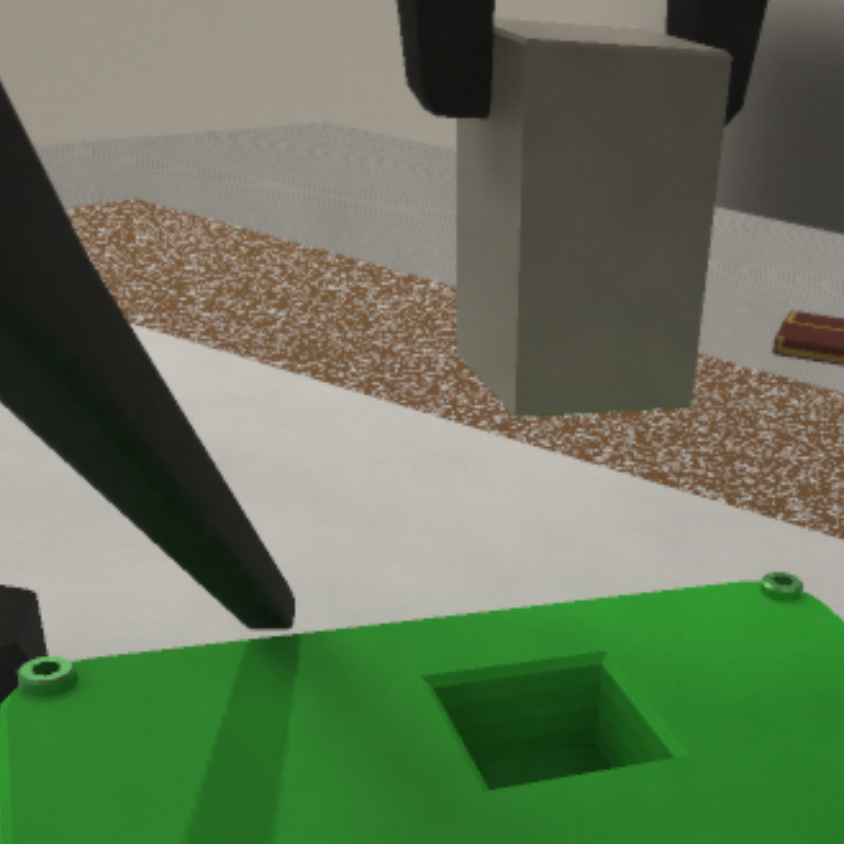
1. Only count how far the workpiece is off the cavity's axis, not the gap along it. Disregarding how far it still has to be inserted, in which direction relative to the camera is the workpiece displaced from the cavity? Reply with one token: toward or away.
toward

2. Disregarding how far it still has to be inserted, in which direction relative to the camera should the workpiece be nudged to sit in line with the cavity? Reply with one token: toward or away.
away
